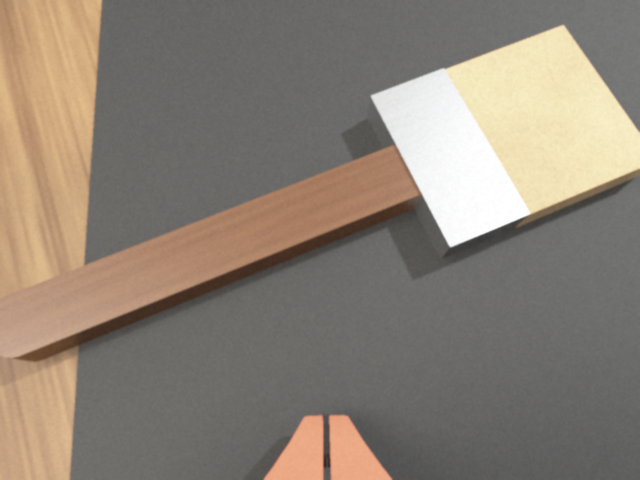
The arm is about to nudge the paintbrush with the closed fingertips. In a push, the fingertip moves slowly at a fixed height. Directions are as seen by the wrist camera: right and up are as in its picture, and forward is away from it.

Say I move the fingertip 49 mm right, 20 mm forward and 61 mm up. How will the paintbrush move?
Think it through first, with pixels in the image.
The push goes from (326, 421) to (485, 197).
In the image, it goes mostly up.
The center of mass is at (394, 181). Projected to the push's height, it's at (395, 177).
The push's line passes right of the center of mass.
Pushing up, right of the center of mass, turns it counterclockwise.
Answer: It slides, and turns counterclockwise by about 10° (seen from above).
